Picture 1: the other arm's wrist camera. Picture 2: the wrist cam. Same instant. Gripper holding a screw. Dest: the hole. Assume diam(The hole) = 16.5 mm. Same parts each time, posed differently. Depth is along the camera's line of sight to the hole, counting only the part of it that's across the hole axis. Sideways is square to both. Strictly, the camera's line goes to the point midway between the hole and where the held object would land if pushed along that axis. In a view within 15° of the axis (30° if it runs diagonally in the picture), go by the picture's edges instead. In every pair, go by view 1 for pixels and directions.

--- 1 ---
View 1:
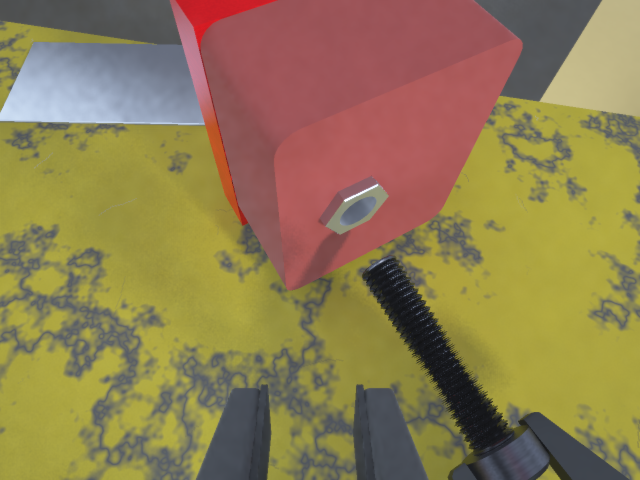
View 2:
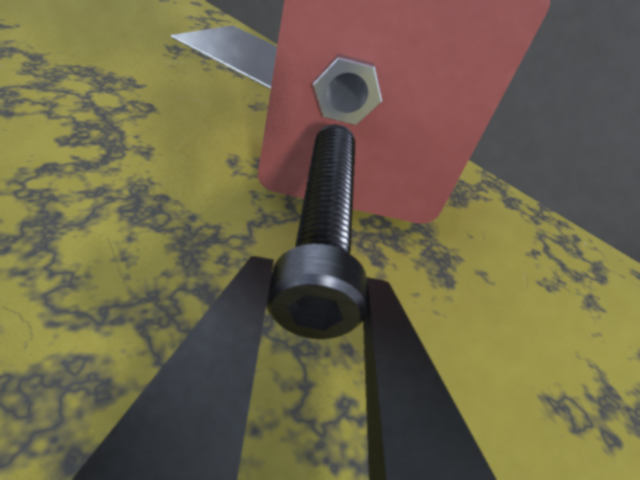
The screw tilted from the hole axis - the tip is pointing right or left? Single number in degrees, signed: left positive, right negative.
-2

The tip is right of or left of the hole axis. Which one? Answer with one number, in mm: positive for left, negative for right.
5.9
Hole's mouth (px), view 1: (358, 211)
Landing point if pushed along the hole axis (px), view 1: (351, 228)
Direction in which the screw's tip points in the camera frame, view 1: [-0.47, -0.79, 0.39]

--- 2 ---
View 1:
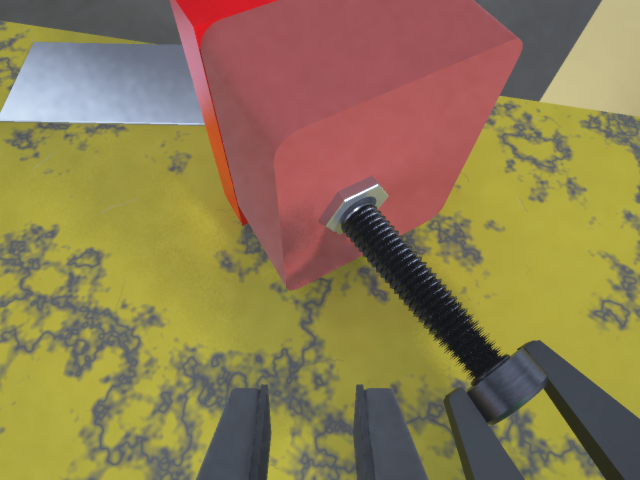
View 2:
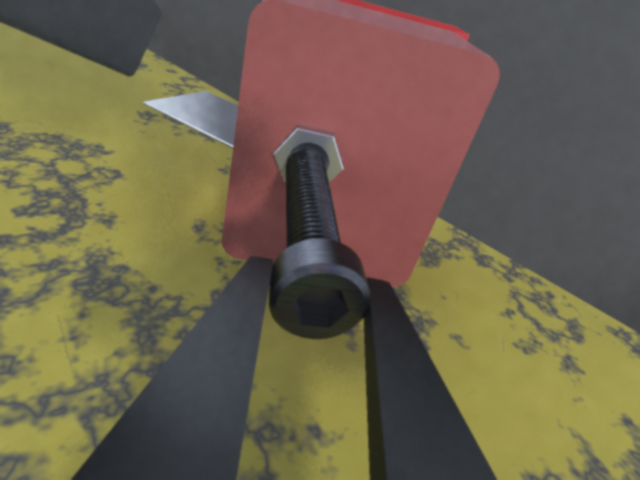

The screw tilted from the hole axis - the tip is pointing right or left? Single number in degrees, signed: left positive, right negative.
5

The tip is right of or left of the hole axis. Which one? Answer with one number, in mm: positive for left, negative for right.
1.5
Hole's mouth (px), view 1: (358, 211)
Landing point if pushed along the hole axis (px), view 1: (355, 214)
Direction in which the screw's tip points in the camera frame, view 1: [-0.56, -0.72, 0.41]

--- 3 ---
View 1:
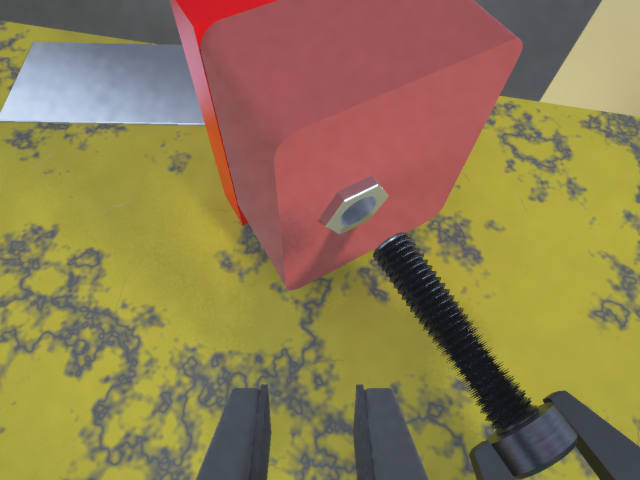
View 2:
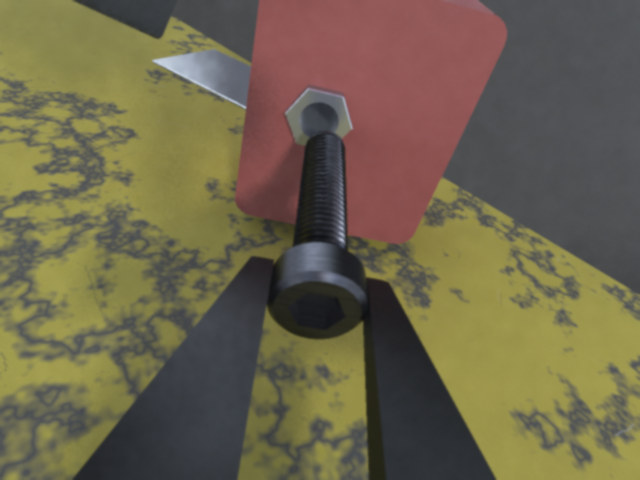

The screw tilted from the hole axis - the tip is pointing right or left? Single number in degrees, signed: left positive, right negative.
-1

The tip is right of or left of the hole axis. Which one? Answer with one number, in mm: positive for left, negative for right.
-2.2
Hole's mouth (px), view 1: (358, 211)
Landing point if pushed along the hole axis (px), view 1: (365, 211)
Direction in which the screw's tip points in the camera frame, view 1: [-0.49, -0.77, 0.40]
